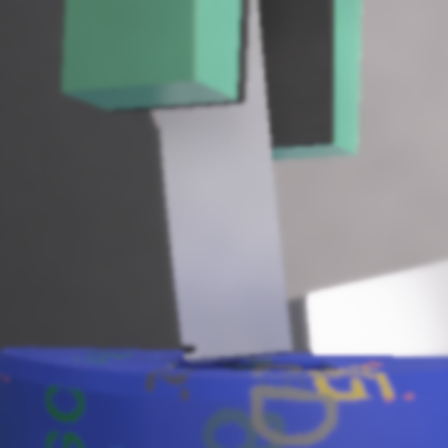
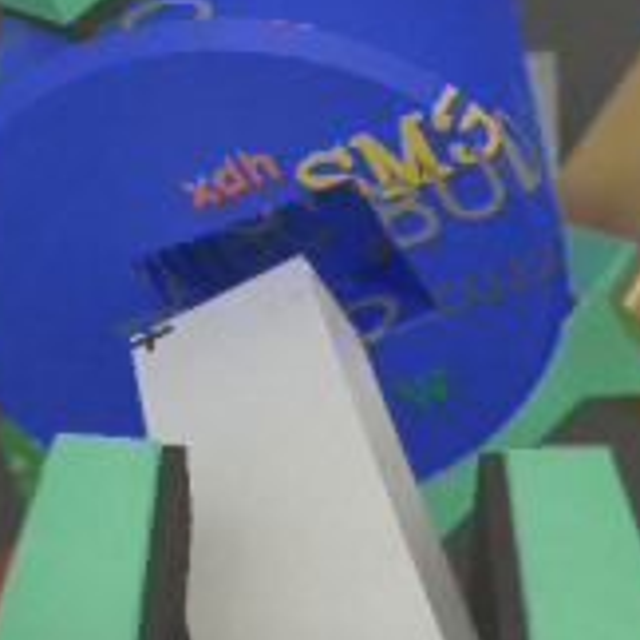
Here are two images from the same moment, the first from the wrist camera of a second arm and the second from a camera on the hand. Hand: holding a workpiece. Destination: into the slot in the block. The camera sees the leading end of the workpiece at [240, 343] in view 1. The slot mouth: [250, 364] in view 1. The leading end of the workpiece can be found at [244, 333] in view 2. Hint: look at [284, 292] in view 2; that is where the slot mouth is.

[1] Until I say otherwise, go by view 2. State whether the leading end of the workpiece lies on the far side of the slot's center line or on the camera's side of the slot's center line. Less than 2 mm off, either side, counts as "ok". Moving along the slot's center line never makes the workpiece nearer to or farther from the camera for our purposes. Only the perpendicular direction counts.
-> far side

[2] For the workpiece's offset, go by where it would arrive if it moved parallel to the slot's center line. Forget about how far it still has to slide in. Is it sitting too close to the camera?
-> No

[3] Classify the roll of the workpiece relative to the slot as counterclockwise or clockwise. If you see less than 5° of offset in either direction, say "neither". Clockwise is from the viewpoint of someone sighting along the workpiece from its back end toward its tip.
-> neither

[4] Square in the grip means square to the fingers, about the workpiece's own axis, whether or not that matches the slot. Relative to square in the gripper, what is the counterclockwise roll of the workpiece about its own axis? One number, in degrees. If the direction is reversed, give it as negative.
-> 26.7
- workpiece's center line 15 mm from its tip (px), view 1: [224, 200]
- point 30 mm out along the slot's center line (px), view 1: [252, 71]
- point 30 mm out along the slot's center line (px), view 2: [273, 589]
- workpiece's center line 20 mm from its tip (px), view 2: [299, 520]
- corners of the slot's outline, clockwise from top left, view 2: [129, 266], [353, 181], [437, 313], [221, 390]
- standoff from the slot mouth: 2.0 mm
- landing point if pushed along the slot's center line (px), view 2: [246, 316]
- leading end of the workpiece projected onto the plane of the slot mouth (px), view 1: [240, 362]
